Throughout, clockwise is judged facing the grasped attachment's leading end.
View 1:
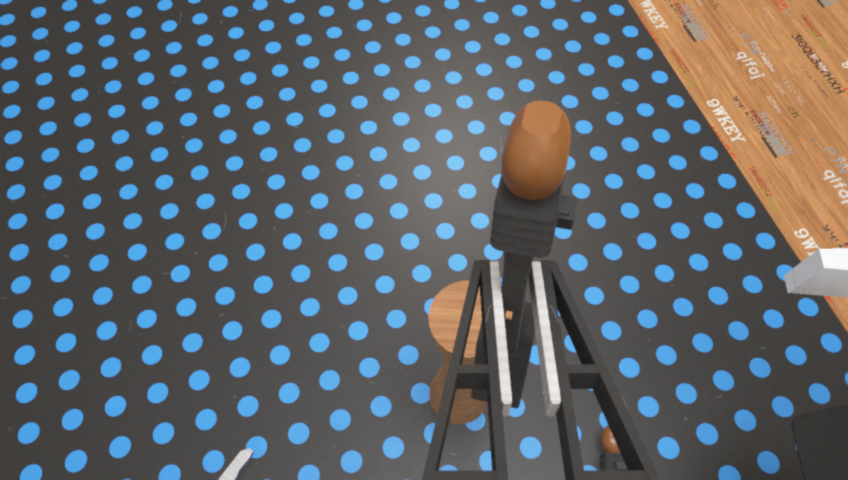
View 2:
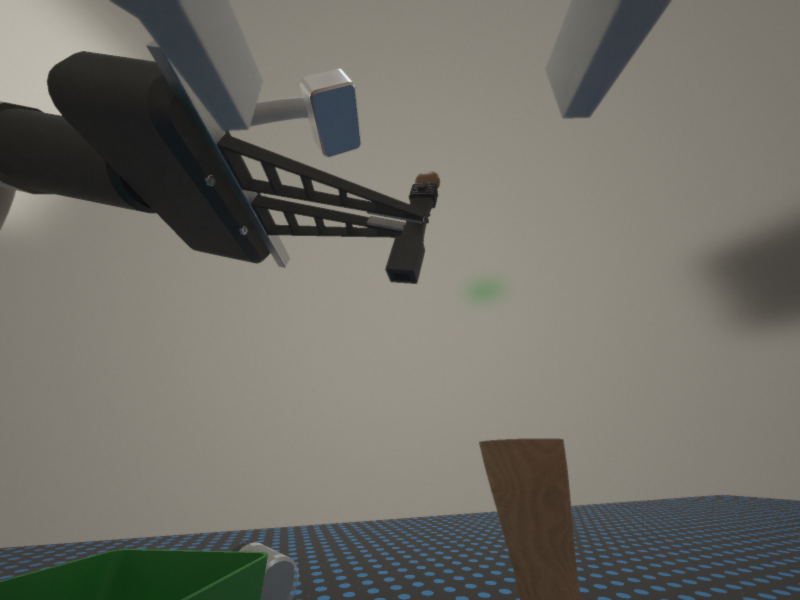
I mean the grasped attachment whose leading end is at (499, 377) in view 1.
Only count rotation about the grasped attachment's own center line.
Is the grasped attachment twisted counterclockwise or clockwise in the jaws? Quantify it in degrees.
counterclockwise, 14°

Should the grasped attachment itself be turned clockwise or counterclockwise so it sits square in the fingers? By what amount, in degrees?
clockwise, 14°
